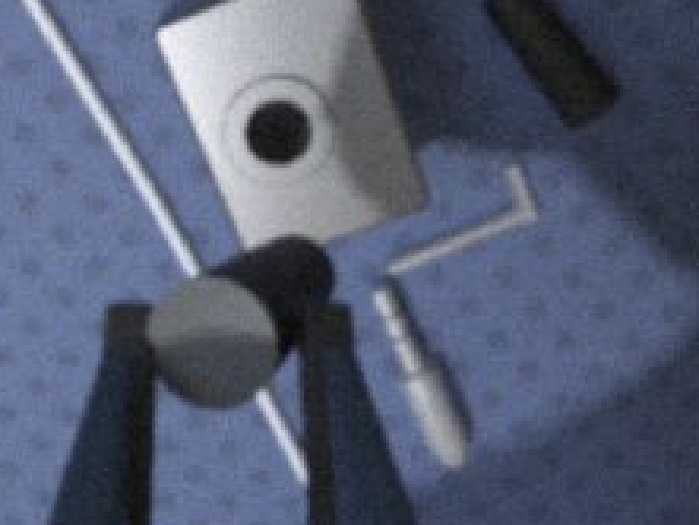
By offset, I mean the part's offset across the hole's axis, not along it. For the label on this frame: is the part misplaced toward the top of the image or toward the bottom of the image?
Bottom

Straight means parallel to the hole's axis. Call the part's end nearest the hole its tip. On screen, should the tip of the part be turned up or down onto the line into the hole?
up

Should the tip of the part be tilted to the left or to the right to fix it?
The tip should be tilted to the left.

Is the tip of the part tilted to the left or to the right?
The tip is tilted to the right.

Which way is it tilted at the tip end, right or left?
right
